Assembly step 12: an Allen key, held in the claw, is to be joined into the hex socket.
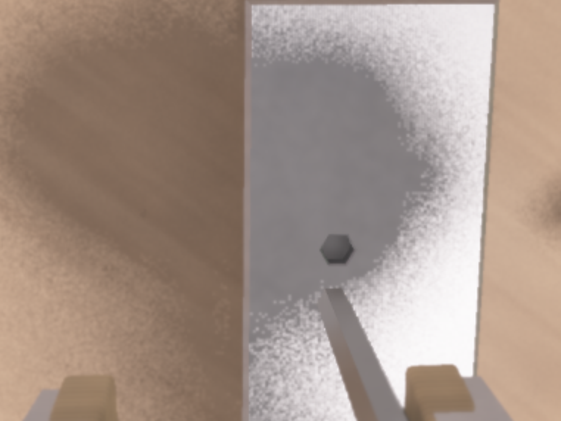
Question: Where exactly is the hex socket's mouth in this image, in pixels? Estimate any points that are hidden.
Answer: [338, 249]
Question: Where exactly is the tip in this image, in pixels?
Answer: [333, 302]
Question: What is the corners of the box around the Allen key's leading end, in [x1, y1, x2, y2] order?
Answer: [317, 287, 348, 316]
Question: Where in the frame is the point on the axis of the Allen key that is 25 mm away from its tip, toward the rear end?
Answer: [346, 332]
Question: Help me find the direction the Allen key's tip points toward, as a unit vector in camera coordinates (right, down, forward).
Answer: [0.04, -0.24, 0.97]
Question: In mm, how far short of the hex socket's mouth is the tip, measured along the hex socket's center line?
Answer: Hard to tell when looking along the axis: roughly 9 to 31 mm. A look from the side would help.
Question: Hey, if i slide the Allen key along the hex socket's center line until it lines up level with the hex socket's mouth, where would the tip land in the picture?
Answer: [324, 281]
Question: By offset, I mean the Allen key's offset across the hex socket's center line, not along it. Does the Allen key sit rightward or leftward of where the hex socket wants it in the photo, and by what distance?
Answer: Leftward, 2 mm
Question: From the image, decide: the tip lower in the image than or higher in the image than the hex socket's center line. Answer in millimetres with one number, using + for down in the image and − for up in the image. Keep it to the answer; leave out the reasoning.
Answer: 6
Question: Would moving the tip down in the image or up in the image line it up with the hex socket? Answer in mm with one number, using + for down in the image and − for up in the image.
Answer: -6
